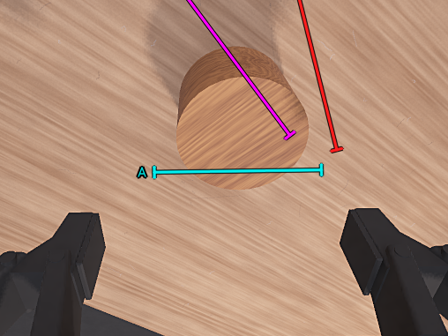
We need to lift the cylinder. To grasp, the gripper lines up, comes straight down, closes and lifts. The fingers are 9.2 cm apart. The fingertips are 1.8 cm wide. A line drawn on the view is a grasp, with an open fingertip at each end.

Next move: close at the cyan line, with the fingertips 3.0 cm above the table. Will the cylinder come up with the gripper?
No.
